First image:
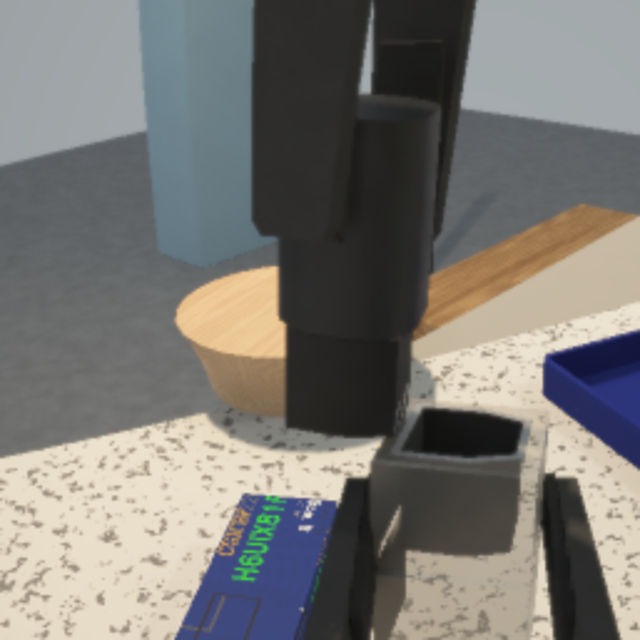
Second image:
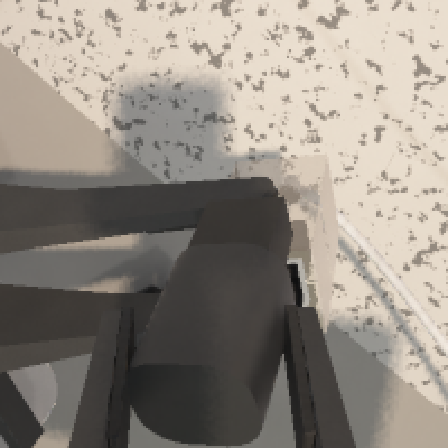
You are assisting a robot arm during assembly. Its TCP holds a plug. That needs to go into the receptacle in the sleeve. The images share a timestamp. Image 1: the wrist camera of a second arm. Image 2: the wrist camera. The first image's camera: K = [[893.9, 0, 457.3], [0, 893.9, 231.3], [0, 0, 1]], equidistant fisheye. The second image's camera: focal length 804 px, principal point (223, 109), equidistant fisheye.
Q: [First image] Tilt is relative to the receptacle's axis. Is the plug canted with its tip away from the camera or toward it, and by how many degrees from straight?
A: Tip away from the camera, 4°
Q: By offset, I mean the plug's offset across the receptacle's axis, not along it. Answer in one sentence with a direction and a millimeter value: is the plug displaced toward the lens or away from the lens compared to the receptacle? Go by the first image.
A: It is displaced 4 mm away from the lens.
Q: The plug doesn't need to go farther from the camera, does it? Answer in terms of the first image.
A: No, it doesn't.
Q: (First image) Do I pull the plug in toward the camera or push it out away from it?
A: Pull it in toward the camera, 4 mm.
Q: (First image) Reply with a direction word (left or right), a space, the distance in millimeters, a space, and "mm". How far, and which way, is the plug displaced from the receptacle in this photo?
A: left 15 mm
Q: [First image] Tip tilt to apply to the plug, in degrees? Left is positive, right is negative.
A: -3°
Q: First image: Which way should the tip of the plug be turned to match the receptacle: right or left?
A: Right
